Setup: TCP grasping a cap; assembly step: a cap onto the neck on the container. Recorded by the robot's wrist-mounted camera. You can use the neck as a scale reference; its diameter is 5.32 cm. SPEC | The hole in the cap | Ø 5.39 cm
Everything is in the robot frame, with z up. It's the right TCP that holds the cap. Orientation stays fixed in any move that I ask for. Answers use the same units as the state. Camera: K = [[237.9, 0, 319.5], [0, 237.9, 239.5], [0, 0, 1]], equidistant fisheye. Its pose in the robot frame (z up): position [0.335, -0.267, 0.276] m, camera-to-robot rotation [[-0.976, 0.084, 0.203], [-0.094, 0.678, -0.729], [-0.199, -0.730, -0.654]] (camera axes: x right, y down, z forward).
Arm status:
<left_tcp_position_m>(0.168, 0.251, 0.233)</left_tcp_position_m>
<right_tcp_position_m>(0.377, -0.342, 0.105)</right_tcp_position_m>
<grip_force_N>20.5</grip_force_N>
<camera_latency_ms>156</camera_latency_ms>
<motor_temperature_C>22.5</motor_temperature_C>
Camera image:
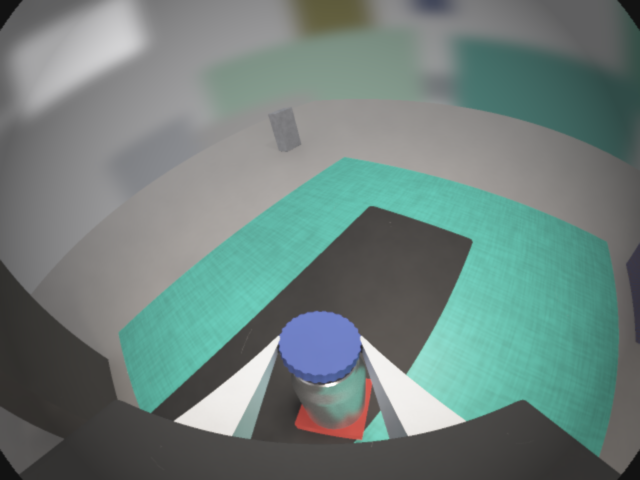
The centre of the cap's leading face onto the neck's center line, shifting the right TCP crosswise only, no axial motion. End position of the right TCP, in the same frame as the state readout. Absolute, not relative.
(0.375, -0.342, 0.105)
